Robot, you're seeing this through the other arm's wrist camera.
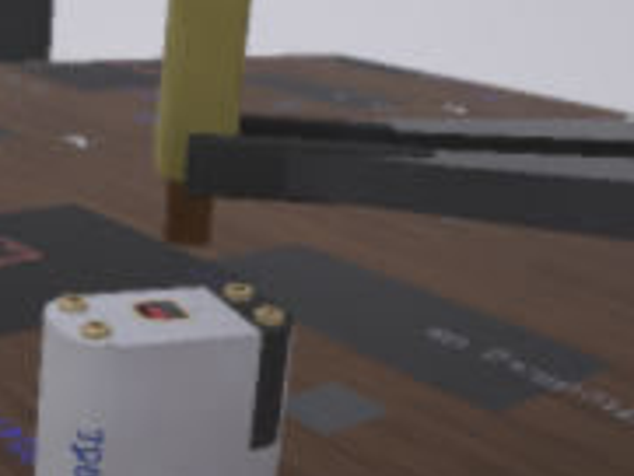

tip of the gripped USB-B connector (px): [184, 239]
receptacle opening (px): [159, 310]
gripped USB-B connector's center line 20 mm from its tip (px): [196, 127]
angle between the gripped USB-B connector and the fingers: 90°
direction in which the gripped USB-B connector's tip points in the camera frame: [-0.09, 0.97, 0.24]
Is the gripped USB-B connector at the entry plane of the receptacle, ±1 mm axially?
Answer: no
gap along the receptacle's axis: 13.4 mm
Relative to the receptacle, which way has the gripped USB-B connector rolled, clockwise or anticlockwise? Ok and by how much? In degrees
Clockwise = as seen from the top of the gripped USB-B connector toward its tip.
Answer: Can't tell exactly from this view: somewhere between 38° clockwise and 3° clockwise. A closer look or another angle would help.
